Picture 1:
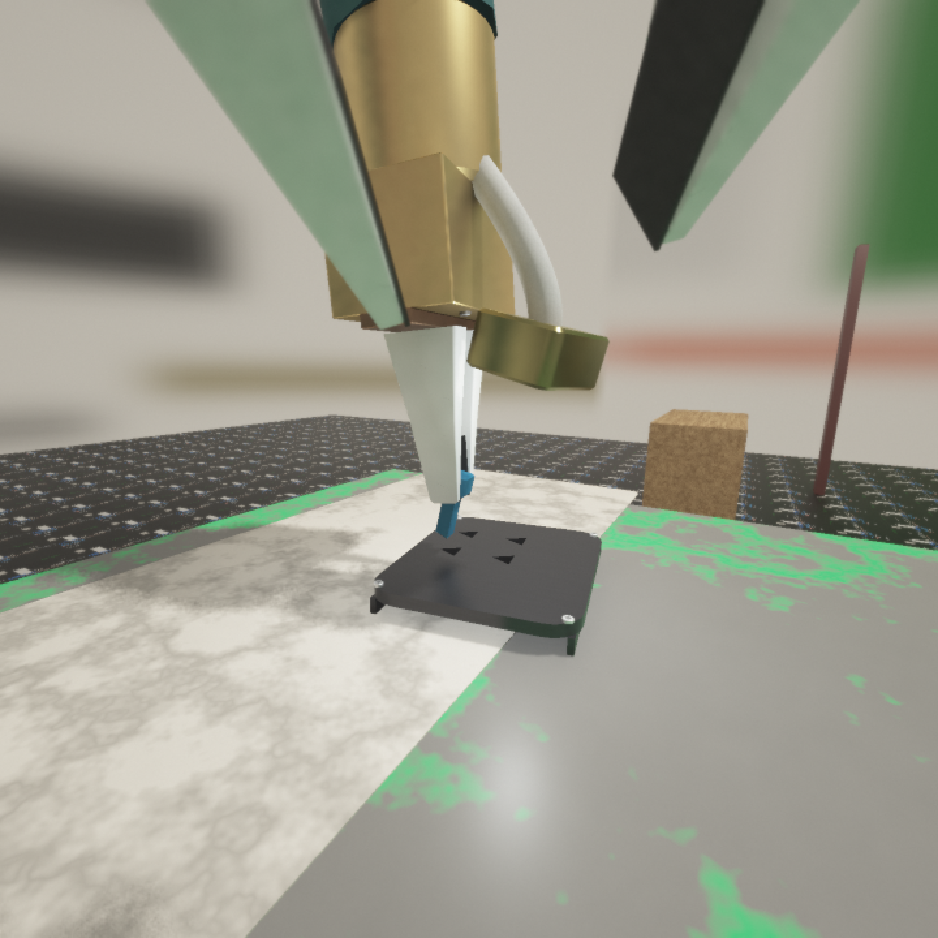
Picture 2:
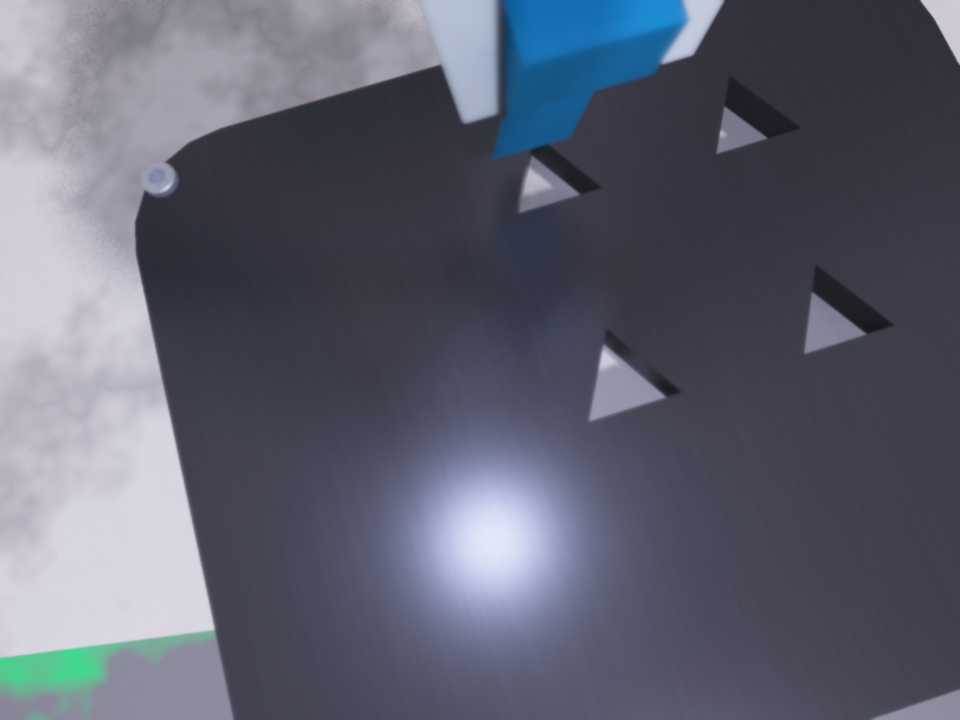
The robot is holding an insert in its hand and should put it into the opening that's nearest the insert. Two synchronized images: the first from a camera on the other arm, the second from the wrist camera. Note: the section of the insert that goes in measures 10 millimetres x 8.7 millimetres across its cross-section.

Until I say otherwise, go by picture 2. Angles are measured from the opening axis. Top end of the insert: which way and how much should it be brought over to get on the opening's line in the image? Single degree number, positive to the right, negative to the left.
-6°
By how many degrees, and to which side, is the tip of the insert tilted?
6° to the left
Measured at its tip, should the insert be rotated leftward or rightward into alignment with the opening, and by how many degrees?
Rightward, 6°
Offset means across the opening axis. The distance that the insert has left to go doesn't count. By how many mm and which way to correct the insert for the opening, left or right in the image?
4 mm right
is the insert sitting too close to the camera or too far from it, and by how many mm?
too far from the camera, 1 mm
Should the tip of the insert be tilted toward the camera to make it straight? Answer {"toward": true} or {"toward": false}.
{"toward": true}
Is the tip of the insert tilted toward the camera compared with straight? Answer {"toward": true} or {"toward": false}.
{"toward": false}
